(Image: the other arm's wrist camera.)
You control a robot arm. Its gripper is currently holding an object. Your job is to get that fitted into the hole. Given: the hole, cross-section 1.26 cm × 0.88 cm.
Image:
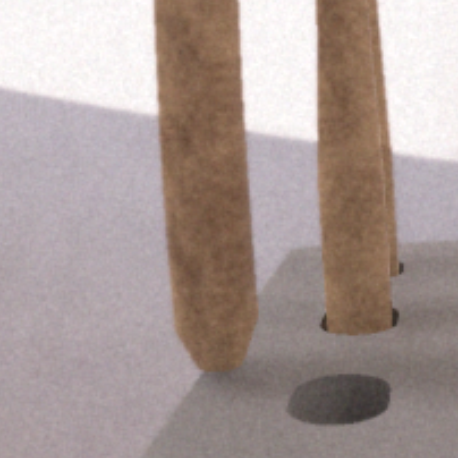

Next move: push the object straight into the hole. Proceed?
Not yet. Shift the object 11 mm right and 8 mm to the near side. Then guide it straight in.
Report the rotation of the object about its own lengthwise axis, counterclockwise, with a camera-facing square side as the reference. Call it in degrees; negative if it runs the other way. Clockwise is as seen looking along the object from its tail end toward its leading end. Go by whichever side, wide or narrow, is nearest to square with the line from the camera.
-14
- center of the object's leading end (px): (221, 360)
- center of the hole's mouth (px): (339, 397)
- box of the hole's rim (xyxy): [287, 374, 390, 425]
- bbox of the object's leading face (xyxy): [196, 350, 245, 372]
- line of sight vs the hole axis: 69°
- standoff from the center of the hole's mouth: 1 mm
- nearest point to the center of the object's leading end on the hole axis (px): (338, 382)
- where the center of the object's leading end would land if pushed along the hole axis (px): (222, 374)
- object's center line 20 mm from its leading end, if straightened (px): (204, 157)
